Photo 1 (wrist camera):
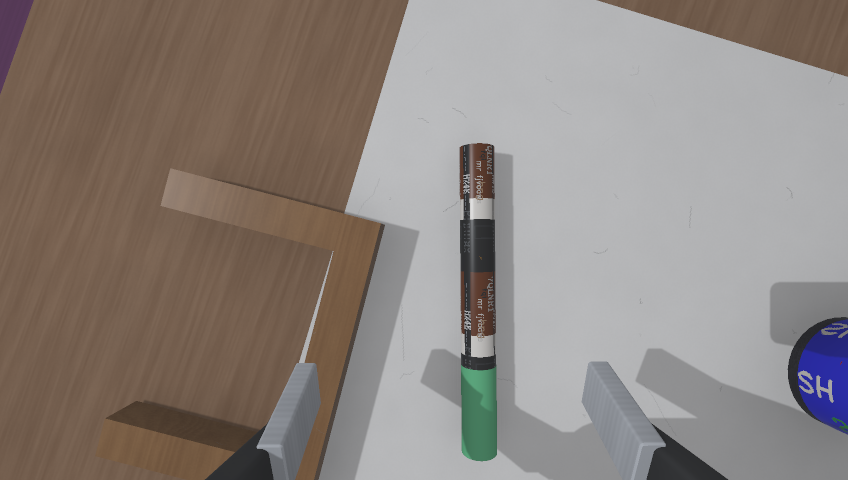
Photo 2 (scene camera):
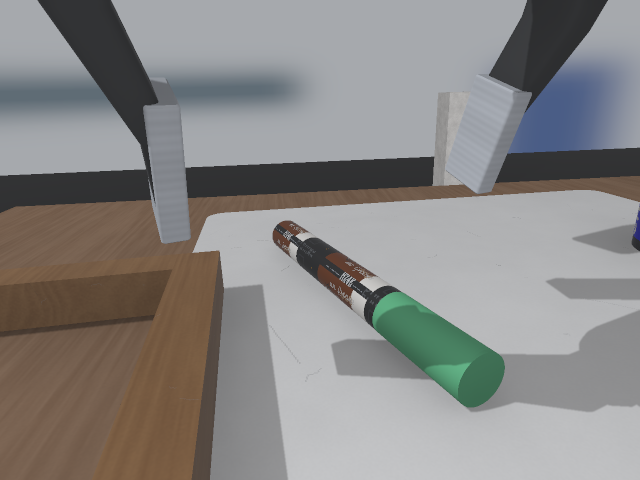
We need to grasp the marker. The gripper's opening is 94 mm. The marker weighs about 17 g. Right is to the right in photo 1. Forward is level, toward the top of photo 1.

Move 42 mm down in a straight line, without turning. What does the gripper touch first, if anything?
The U-shaped part
